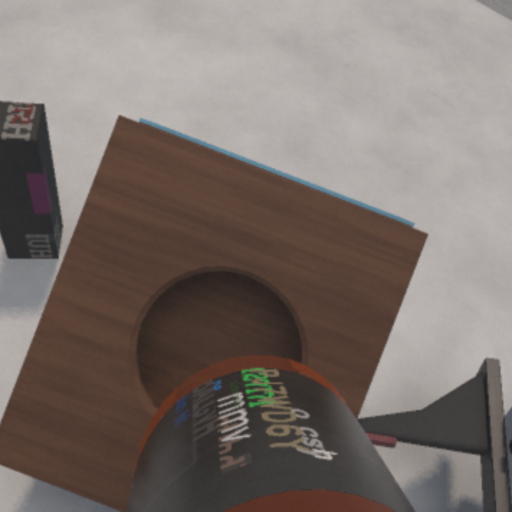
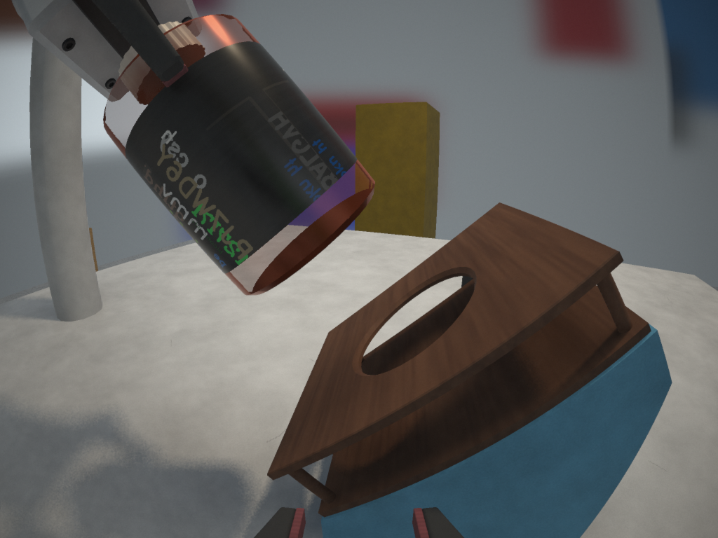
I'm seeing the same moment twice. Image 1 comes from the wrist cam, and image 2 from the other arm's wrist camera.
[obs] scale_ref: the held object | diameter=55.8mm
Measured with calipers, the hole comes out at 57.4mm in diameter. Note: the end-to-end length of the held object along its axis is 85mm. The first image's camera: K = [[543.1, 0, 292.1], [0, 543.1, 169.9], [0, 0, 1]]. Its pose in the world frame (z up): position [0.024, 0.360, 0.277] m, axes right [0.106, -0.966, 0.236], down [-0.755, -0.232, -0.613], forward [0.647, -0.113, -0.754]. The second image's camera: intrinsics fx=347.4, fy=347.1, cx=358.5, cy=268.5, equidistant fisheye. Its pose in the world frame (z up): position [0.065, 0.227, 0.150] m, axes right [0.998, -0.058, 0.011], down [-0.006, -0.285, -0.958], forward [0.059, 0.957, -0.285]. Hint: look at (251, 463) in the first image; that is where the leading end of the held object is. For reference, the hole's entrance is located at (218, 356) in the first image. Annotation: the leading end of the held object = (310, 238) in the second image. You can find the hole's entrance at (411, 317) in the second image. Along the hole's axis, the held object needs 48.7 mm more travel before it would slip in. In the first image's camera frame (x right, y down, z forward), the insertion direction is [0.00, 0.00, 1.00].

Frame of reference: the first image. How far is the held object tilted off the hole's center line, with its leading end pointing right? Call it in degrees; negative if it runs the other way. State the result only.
-10
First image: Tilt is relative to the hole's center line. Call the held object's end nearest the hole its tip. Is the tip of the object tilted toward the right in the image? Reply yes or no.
no
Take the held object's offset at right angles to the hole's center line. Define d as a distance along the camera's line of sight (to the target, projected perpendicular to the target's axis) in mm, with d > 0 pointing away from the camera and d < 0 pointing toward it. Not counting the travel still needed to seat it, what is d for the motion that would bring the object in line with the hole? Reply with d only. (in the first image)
-6.1
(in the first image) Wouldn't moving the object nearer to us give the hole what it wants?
Yes
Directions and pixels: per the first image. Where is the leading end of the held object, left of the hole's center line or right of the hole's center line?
right
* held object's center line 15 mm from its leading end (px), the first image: (258, 499)
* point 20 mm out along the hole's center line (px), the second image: (379, 280)
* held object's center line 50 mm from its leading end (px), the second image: (212, 123)
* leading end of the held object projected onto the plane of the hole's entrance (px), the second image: (403, 344)
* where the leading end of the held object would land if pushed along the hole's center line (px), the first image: (262, 386)
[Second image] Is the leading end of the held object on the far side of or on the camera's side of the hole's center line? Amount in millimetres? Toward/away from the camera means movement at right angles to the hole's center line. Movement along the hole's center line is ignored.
camera's side, 15.7 mm
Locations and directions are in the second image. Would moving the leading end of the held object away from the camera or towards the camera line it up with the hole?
away
